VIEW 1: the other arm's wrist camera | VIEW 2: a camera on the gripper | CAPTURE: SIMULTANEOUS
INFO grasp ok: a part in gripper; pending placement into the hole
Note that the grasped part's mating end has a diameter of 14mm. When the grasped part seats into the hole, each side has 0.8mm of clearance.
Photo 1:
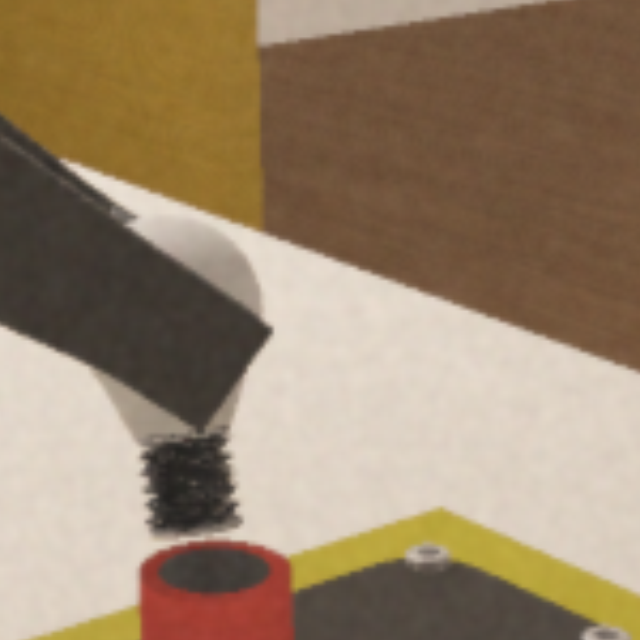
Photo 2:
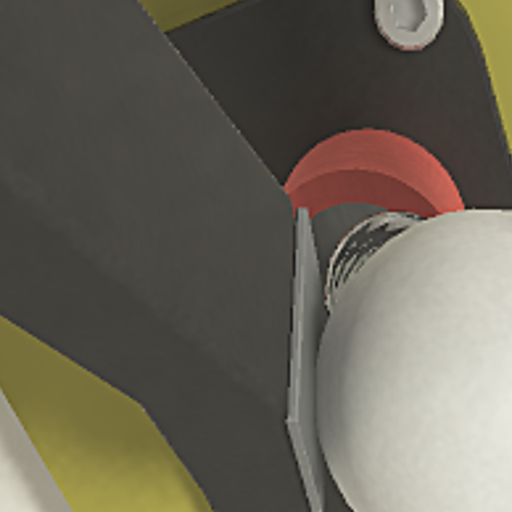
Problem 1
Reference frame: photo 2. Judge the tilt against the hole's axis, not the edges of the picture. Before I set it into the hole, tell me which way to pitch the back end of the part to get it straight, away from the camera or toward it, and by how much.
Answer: Away from the camera by 6°

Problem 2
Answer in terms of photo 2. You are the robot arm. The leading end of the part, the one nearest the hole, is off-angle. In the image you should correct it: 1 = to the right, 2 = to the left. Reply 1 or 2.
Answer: 1

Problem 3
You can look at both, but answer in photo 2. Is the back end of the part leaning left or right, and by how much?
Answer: Right, 16°

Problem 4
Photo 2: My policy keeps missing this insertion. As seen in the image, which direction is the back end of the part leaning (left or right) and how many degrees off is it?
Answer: Right, 16 degrees

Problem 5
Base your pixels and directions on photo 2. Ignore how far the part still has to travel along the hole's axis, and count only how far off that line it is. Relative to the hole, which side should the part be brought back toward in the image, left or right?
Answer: Left

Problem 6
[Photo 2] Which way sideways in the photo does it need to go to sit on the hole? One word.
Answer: left

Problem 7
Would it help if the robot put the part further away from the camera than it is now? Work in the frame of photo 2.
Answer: Yes

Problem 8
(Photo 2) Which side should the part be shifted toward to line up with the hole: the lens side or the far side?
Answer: the far side

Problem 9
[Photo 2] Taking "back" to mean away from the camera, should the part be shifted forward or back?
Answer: back
